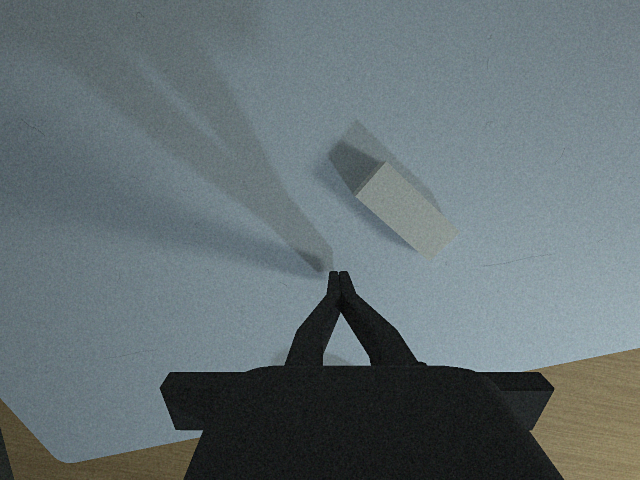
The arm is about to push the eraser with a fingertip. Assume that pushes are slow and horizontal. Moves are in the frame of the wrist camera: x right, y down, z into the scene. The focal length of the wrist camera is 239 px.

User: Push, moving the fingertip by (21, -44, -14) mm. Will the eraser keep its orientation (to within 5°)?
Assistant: No.
